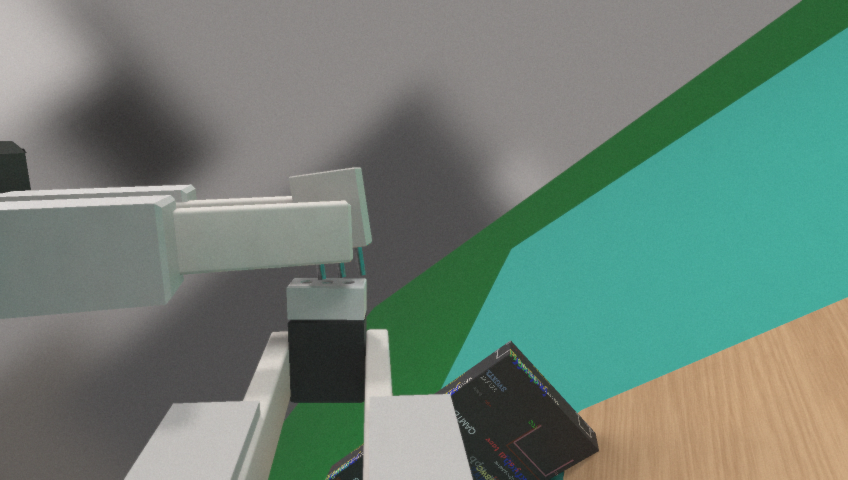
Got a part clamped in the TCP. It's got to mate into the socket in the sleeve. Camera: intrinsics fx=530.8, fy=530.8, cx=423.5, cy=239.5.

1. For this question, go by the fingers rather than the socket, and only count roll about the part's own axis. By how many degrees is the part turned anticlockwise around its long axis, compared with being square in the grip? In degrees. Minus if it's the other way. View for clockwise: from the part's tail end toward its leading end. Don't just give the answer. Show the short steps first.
Across its leading end, its midline runs from [318, 279] to [365, 274]
Square in the fingers, that would run from [317, 281] to [365, 272]
So it's rolled about 22° clockwise
=> -22
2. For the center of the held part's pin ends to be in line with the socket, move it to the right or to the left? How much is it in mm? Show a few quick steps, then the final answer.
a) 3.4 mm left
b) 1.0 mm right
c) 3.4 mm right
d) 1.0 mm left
Leading end at [341, 276], socket at [327, 282]
Gap along the axis ≈ 1.1 mm
Pushed straight in, it lands at [341, 281]
Its miss has a component of 14.2 px to the right
Scale that way ≈ 4.12 px/mm
Offset = 14.2 / 4.12 = 3.4 mm
=> a
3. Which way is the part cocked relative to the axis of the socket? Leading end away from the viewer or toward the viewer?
Toward
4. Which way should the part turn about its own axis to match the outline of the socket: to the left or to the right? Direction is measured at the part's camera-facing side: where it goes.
Right
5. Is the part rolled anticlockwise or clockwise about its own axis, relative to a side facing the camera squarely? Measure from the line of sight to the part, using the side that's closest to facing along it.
Clockwise
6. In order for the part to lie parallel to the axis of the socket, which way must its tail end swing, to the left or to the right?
Right
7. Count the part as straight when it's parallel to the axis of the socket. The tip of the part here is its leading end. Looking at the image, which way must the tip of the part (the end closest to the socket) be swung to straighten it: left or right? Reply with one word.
left
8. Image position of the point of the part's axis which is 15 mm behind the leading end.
[332, 216]
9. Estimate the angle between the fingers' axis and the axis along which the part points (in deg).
84
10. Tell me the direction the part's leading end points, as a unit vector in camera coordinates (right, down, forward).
[0.13, 0.98, 0.13]
